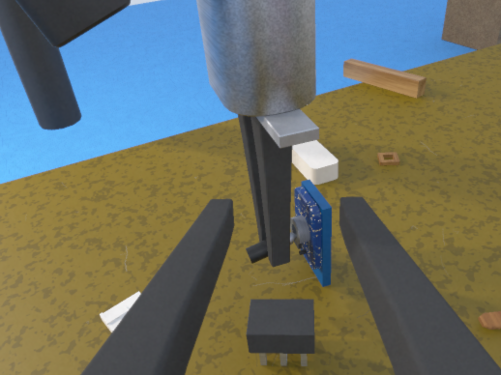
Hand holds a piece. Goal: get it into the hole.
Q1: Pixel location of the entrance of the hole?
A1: [294, 231]
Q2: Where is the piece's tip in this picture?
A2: [295, 235]
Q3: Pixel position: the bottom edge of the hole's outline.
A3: [296, 237]
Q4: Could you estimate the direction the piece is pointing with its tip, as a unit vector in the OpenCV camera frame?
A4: [0.91, -0.40, 0.09]
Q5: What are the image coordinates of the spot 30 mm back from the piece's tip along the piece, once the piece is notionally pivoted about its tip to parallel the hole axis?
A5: [251, 247]
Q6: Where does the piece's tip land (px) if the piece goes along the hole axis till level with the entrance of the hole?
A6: [296, 235]
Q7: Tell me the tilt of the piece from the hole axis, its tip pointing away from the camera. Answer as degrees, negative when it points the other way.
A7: -8
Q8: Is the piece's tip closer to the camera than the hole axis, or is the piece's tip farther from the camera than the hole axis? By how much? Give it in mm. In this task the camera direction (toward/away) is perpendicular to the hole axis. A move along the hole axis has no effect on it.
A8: Can't tell exactly from this view: probably between 9.0 mm closer and 2.0 mm farther. I'd look again from closer, or from another side.
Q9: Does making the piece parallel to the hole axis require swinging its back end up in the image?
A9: yes
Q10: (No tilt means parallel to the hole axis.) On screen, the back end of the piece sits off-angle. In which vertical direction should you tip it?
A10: Up
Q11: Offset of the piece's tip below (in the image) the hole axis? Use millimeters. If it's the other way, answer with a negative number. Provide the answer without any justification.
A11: 3.0
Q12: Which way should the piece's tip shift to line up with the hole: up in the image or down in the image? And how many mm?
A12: up, 3.0 mm
